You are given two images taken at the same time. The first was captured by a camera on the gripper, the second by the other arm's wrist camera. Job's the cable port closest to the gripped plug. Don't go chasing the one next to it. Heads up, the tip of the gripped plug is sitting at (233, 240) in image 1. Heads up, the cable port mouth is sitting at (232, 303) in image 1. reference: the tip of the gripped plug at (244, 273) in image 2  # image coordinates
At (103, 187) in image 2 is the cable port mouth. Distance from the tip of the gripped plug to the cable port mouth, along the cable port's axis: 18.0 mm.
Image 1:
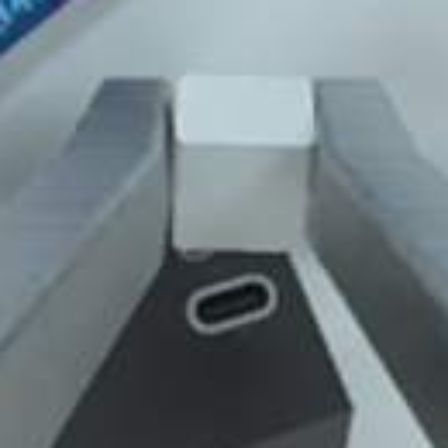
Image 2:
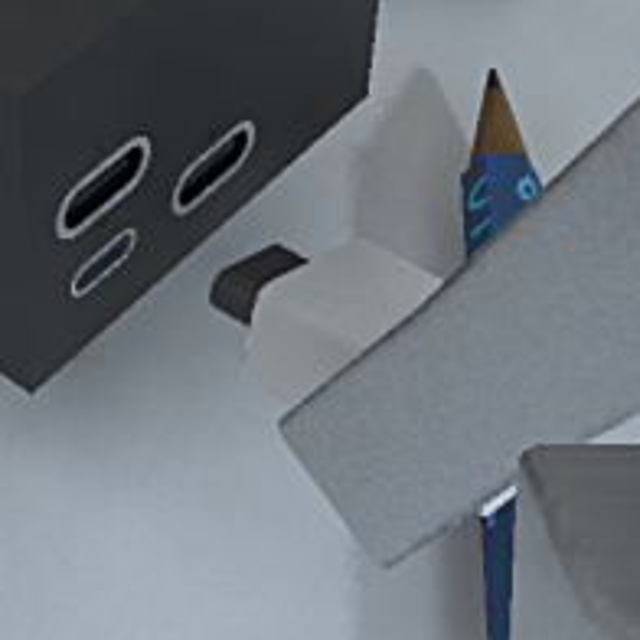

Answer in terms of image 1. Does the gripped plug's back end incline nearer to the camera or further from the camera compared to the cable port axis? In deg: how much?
4° nearer
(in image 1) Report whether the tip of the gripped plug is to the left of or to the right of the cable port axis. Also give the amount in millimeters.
0 mm
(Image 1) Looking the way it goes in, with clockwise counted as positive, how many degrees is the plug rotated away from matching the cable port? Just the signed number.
+19
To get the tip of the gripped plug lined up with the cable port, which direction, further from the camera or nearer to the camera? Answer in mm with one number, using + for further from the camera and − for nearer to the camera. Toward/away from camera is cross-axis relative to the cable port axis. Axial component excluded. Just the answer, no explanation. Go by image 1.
0
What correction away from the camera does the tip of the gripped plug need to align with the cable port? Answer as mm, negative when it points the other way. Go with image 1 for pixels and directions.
0
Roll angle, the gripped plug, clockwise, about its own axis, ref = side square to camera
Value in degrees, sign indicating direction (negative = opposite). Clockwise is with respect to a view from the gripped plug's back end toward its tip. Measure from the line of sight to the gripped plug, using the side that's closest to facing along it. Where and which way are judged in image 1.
-4
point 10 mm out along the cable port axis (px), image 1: (232, 269)
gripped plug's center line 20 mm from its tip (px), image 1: (240, 167)
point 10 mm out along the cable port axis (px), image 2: (180, 235)
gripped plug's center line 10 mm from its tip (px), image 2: (328, 320)
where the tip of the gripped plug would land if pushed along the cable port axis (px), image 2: (103, 185)
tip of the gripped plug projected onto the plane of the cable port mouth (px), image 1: (232, 304)
